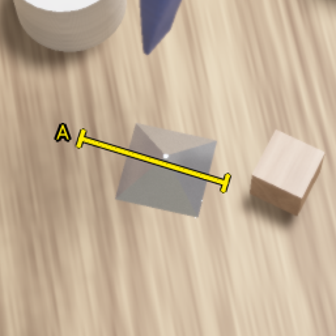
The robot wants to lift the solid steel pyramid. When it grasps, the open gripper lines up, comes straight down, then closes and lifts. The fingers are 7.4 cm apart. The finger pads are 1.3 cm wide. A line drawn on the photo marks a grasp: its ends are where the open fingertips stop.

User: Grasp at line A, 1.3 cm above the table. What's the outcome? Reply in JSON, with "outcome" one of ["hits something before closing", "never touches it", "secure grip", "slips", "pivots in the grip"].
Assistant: {"outcome": "slips"}
